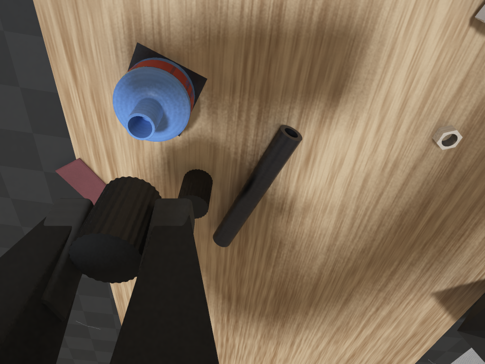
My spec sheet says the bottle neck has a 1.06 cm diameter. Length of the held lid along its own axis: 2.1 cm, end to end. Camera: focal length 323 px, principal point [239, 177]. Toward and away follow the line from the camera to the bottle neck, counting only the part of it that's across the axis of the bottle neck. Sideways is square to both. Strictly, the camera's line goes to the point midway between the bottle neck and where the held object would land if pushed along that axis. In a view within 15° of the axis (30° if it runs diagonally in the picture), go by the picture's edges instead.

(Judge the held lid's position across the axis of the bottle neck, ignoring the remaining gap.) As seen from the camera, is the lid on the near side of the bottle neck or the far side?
far

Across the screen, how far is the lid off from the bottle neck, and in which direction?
8.1 mm to the right

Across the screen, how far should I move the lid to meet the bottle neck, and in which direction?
8.1 mm to the left

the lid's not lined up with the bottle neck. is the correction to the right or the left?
to the left
